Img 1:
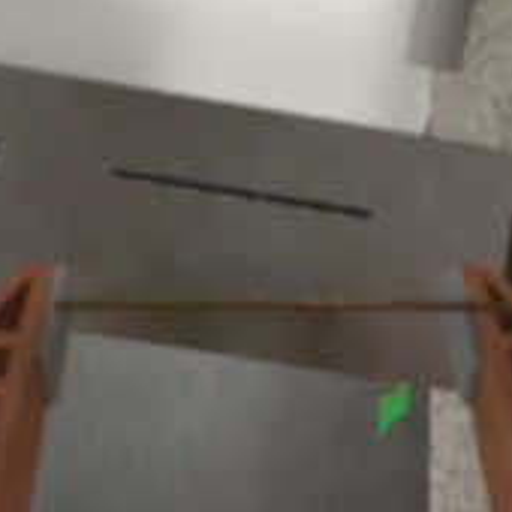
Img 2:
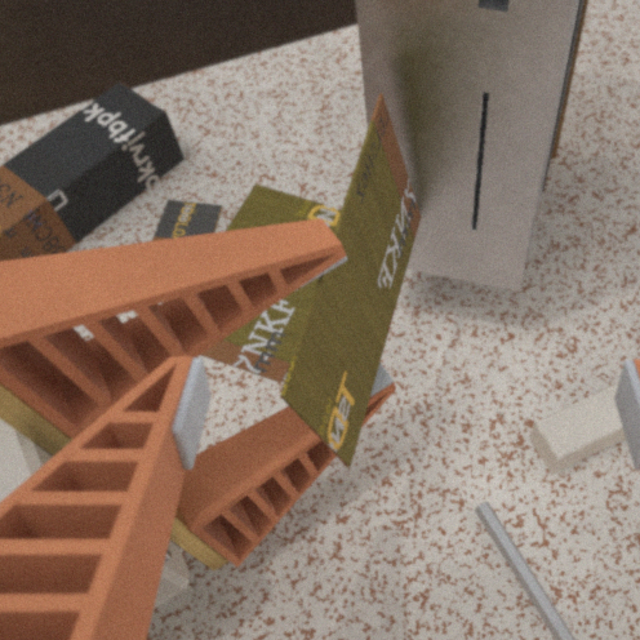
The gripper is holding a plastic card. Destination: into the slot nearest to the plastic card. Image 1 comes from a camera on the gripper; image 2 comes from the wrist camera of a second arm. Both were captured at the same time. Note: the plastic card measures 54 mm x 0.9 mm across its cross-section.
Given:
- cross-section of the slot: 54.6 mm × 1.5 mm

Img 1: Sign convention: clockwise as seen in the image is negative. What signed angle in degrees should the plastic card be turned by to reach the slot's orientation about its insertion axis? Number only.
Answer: -8.9
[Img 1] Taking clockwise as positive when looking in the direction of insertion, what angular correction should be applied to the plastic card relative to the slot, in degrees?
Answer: 8.9°
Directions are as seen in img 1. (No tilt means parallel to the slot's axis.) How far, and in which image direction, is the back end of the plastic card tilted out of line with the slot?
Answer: 6.8° to the right
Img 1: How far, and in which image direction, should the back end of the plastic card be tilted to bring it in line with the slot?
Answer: 6.8° to the left
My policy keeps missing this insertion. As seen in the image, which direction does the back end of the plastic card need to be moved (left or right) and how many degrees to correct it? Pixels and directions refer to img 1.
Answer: Left, 6.8 degrees
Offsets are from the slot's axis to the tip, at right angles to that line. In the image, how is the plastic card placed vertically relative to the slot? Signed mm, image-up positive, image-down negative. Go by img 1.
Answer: -21.6 mm
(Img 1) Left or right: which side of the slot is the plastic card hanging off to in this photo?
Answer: left
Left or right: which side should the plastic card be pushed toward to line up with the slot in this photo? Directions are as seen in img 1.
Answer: right
